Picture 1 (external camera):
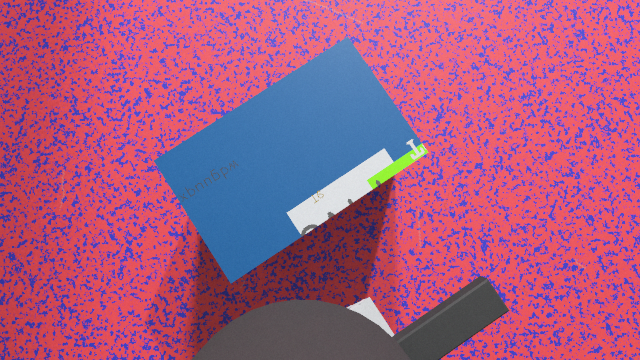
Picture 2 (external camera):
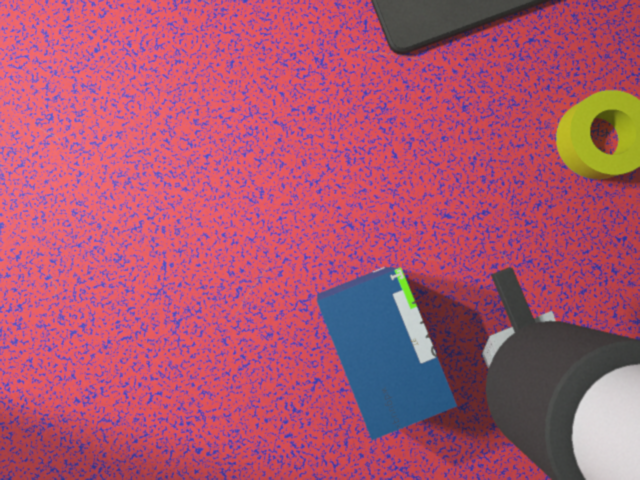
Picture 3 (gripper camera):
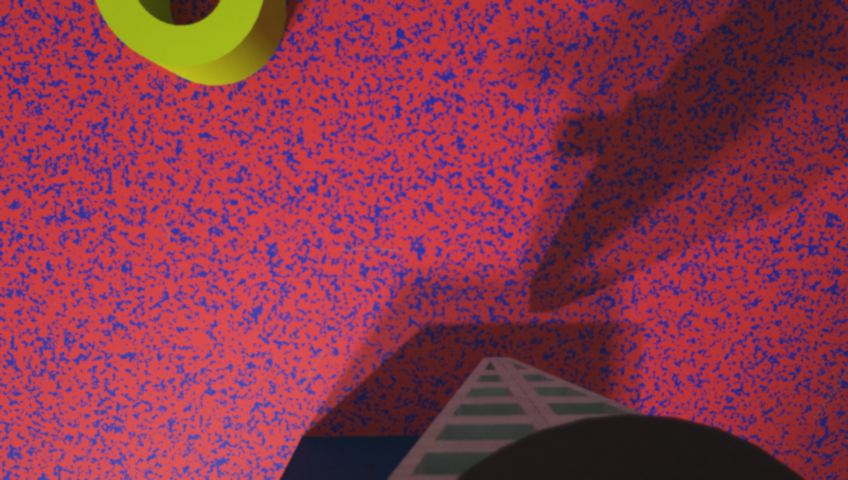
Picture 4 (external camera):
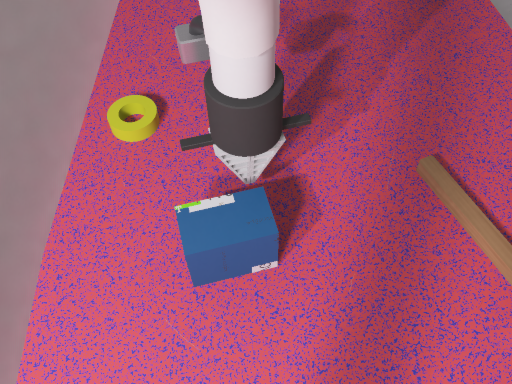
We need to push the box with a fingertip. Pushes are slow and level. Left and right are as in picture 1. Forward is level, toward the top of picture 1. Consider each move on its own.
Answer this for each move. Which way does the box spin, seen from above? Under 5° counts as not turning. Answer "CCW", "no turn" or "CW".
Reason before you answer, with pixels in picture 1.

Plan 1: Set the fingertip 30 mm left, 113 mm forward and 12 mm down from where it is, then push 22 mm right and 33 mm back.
Center of mass: (296, 168)
Path: (250, 99) to (294, 165)
The line of the push goes through the center of mass.
That leaves almost no lever to turn it.
Answer: no turn

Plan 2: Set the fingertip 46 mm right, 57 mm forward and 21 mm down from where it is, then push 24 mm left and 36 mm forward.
Center of mass: (296, 168)
Path: (401, 213) to (353, 143)
Looking along the push, its line passes 32 mm right of the center of mass.
Pushing on the right turns it counterclockwise.
Answer: CCW
